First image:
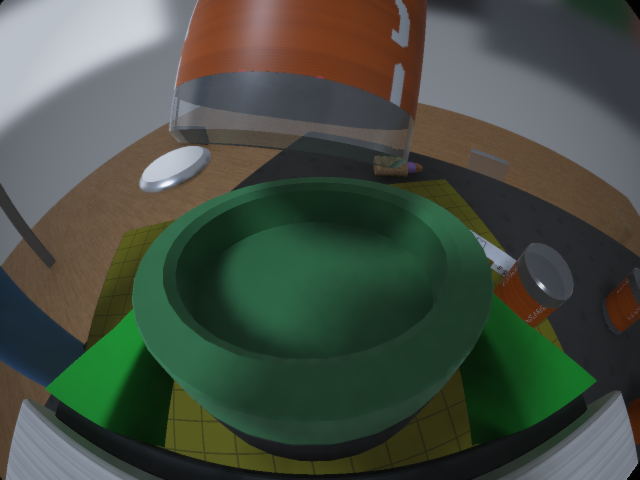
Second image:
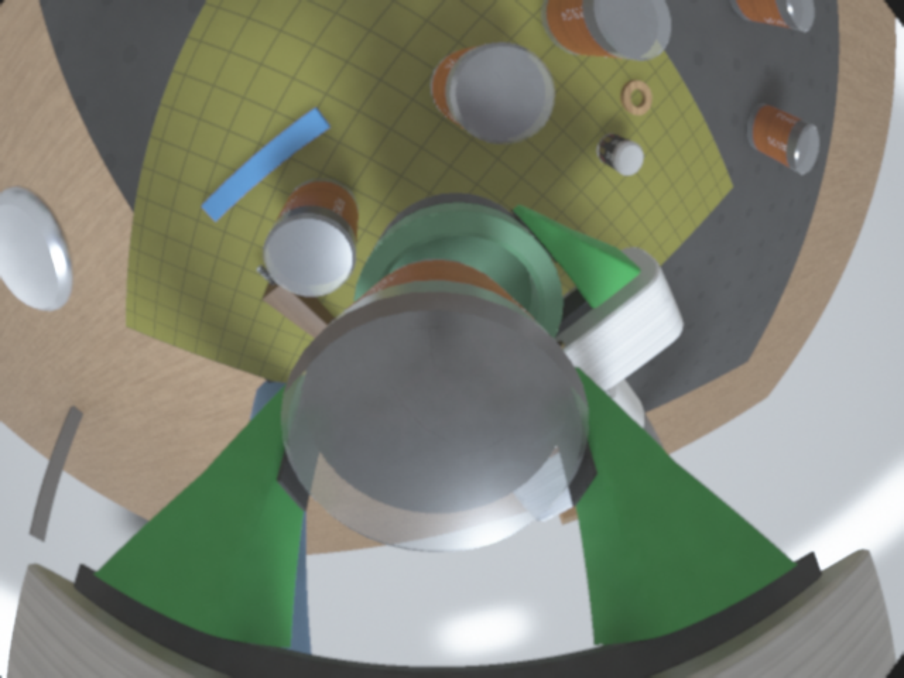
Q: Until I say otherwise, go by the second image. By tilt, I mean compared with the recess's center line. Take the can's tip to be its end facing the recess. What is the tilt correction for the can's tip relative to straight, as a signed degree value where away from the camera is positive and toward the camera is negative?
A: -15°
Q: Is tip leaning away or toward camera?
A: away
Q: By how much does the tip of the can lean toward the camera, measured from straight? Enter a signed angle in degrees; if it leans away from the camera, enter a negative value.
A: -15°
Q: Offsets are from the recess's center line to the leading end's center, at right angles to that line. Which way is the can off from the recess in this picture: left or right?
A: left
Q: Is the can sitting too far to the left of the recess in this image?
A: Yes
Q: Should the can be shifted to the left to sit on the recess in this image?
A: No
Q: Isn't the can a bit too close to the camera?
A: Yes
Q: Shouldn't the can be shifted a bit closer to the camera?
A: No
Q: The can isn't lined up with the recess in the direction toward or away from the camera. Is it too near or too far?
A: Too near
